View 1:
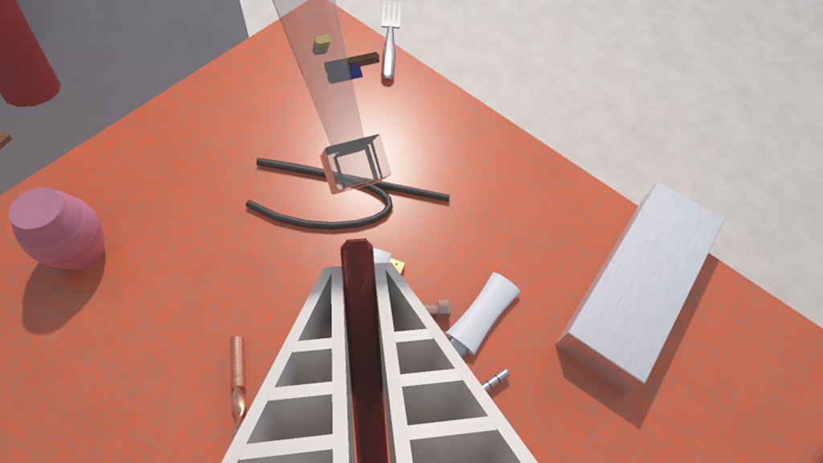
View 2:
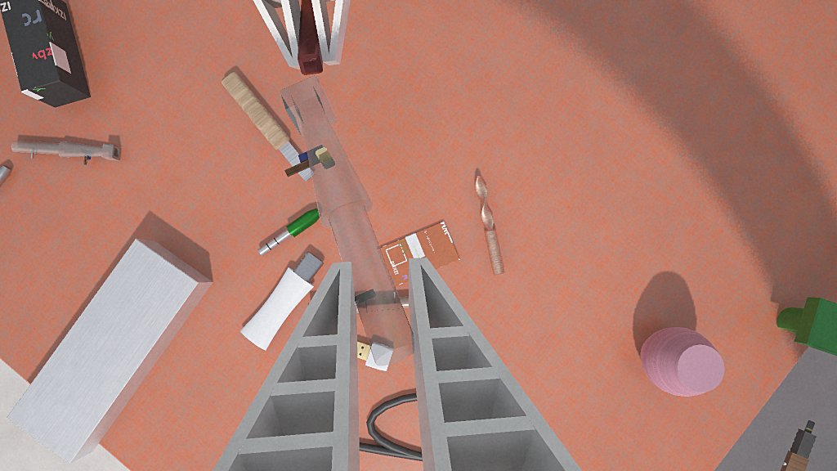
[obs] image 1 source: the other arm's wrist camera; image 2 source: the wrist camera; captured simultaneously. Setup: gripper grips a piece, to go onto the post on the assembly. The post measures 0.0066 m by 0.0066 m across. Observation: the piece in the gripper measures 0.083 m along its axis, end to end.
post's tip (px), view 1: [356, 240]
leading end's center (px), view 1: [360, 185]
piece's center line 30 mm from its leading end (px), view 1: [317, 41]
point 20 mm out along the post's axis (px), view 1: [348, 139]
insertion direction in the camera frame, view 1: [0.06, 0.99, 0.16]
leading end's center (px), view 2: [305, 96]
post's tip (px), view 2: [310, 67]
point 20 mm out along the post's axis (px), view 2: [308, 106]
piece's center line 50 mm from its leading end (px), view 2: [352, 230]
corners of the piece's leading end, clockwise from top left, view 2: [278, 90], [315, 73], [330, 102], [295, 118]
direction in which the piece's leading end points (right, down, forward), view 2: [-0.34, -0.77, 0.53]
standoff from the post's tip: 10.8 mm
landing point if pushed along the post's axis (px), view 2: [306, 75]
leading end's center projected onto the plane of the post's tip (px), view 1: [364, 237]
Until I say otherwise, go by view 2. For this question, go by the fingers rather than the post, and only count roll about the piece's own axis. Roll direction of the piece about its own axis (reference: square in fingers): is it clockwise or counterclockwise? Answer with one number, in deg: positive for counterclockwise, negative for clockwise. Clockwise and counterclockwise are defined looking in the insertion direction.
16
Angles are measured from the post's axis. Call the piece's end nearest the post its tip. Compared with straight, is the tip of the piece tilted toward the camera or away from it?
The tip is tilted 3° toward the camera.
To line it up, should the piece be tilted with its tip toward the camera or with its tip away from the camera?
Tilt it 3° with its tip away from the camera.
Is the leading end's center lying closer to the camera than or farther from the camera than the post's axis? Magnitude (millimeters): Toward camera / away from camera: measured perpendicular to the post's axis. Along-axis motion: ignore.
farther, 3.0 mm
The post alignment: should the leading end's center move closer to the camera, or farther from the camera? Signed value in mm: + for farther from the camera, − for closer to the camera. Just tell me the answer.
-3.0
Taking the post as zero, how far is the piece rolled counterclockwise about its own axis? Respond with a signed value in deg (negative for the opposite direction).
11
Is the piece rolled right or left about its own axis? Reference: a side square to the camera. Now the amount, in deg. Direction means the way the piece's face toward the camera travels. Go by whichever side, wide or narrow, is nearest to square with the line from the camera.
left, 8°
